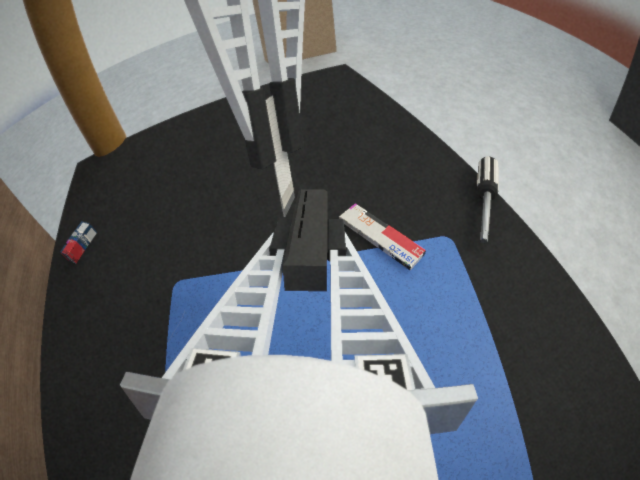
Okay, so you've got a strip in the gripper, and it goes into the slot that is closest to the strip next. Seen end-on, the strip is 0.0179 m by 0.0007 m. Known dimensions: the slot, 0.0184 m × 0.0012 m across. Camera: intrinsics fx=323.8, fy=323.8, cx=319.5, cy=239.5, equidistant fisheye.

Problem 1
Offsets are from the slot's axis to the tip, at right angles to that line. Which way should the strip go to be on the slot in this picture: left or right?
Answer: right
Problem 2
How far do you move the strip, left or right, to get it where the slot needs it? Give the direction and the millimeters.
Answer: 5 mm right
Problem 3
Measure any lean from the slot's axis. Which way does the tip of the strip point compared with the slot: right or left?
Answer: Right
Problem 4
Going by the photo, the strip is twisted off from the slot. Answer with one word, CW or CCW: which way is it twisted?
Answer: CW
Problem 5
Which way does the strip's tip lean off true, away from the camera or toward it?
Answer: Away
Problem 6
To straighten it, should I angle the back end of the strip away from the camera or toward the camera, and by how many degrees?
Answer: Away from the camera, 6 degrees
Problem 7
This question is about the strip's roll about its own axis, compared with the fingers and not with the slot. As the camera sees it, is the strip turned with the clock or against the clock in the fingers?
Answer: against
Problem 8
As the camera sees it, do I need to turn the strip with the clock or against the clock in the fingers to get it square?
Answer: with
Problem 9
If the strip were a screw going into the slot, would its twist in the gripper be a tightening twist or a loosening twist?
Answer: It would be a loosening twist of 27 degrees.
